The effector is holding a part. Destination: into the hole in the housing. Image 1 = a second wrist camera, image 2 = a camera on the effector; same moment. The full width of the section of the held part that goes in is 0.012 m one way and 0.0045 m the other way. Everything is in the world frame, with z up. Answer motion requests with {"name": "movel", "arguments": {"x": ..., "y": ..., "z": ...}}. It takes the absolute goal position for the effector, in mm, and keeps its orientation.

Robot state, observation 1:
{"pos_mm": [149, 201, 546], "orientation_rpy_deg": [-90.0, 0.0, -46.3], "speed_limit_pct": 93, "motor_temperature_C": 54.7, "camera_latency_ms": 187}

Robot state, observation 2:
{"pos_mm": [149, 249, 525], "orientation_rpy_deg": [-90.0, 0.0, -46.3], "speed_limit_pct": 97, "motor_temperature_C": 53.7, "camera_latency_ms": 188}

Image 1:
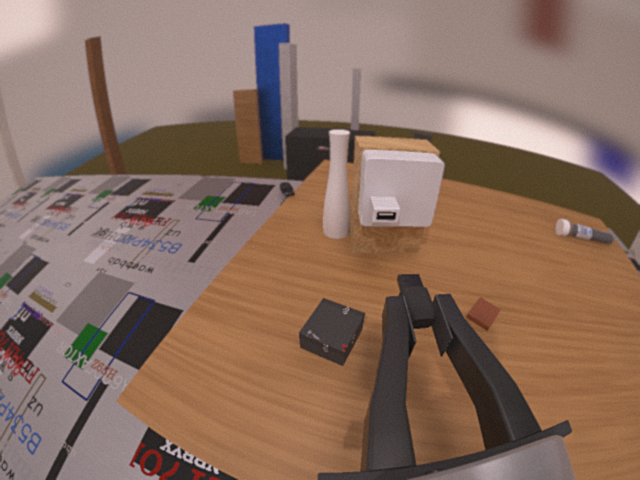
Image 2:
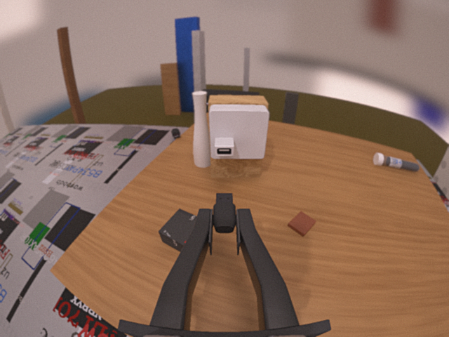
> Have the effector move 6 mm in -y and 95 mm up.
{"name": "movel", "arguments": {"x": 149, "y": 243, "z": 620}}
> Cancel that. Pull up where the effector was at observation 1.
[149, 201, 546]
